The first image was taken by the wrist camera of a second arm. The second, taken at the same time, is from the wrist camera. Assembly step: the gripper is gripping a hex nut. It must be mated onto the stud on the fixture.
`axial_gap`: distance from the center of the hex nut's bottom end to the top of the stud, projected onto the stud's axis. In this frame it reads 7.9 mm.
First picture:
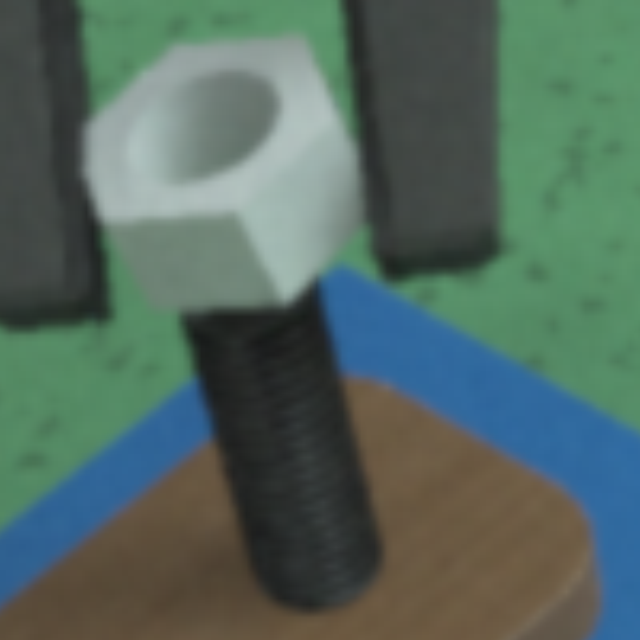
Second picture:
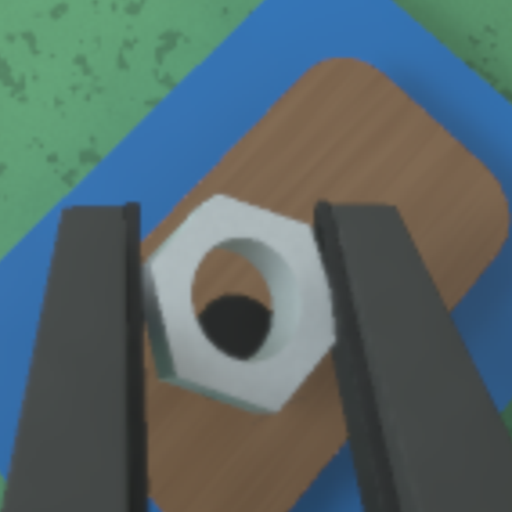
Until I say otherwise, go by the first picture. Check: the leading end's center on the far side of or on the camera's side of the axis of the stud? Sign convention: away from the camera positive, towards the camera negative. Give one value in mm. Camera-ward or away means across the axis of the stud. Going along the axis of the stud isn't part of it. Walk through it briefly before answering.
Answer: Leading end at [254, 221], stud at [244, 282]
Gap along the axis ≈ 7.9 mm
Pushed straight on, it lands at [276, 308]
Its miss has a component of 33.5 px towards the camera
Scale that way ≈ 9.95 px/mm
Offset = 33.5 / 9.95 = 3.4 mm
Answer: -3.4
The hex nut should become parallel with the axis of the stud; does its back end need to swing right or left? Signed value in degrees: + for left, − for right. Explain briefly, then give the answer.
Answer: Leading end at [254, 221]
10 mm back along its center line: [195, 109]
If it were straight, that would be at [223, 102]
The difference has a component of 29.3 px left
At about 16.08 px/mm, that's 29.3 / 16.08 = 1.8 mm
Its back end leans asin(1.8 / 10) = 10° that way, so its leading end points right
Answer: -10
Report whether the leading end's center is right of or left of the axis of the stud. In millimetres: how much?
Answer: Right, 1.6 mm
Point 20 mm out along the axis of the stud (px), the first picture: [183, 50]
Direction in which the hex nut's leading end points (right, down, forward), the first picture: [0.25, 0.64, 0.73]
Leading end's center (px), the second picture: [222, 305]
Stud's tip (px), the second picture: [239, 345]
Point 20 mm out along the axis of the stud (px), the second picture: [259, 333]
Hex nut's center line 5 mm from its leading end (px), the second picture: [235, 301]
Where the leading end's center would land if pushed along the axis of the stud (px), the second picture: [216, 312]
